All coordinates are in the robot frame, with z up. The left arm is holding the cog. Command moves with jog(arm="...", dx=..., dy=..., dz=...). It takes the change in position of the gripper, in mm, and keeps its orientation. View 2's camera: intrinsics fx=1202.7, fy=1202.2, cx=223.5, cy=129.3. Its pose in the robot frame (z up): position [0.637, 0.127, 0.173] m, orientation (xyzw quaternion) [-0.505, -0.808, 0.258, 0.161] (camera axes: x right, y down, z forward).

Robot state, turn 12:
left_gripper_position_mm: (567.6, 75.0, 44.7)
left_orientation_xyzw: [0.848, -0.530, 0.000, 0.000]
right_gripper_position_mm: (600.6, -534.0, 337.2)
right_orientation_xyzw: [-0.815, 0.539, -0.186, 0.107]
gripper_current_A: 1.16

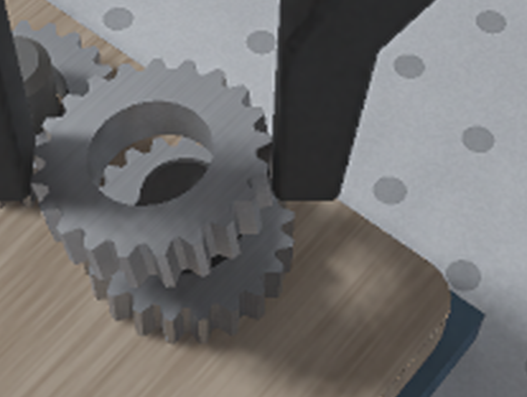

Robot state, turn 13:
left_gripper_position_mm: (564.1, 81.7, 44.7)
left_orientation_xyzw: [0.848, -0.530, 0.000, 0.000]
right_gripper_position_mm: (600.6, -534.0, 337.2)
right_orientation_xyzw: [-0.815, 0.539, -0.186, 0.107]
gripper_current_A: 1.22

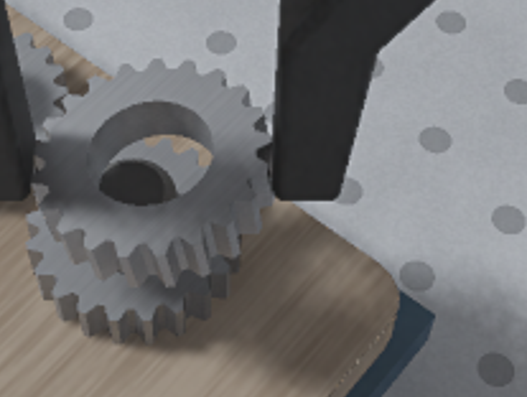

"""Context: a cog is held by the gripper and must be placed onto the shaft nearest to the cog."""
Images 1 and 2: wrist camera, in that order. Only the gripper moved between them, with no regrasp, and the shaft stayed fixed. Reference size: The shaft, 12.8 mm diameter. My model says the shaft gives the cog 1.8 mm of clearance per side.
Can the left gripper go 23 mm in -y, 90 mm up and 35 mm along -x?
jog(arm="left", dx=-35.0, dy=-23.0, dz=90.0)
